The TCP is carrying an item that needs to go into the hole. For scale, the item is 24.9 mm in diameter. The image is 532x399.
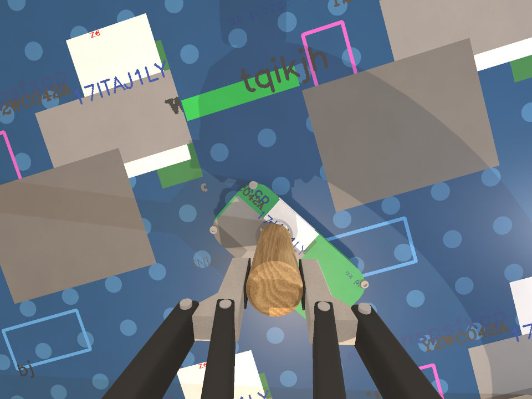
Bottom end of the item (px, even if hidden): (275, 239)
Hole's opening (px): (274, 237)
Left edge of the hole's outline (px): (258, 236)
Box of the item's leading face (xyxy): [261, 225, 288, 252]
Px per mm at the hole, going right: 1.3
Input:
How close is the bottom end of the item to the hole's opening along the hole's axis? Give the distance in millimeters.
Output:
Unclear from nearly end-on: roughly 0 to 10 mm. A look from the side would settle it.
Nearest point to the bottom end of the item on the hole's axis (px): (274, 237)
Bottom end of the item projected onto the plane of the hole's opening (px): (275, 238)
